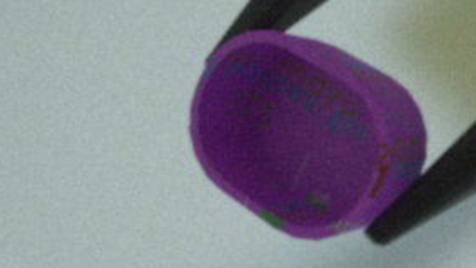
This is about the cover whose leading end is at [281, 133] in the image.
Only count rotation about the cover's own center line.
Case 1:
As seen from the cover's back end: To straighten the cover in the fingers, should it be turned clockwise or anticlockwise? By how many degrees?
13 degrees anticlockwise
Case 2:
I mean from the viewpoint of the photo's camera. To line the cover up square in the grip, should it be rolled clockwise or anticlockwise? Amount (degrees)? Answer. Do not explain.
13 degrees clockwise
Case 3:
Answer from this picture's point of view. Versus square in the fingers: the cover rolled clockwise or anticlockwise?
anticlockwise
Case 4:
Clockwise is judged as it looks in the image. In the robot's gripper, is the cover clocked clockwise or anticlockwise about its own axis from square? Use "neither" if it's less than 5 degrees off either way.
anticlockwise
